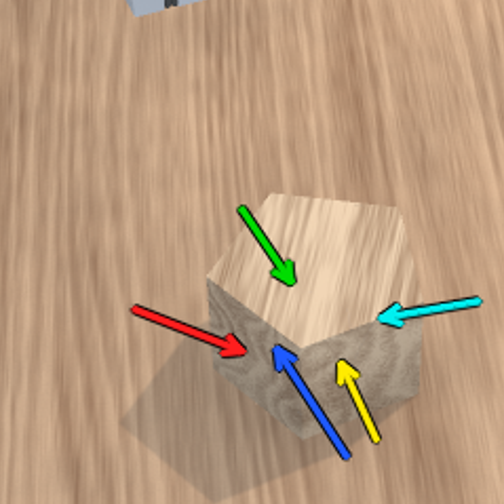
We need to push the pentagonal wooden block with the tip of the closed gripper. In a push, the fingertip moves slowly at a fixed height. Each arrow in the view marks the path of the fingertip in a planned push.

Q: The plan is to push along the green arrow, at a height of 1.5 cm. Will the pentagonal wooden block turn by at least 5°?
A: No
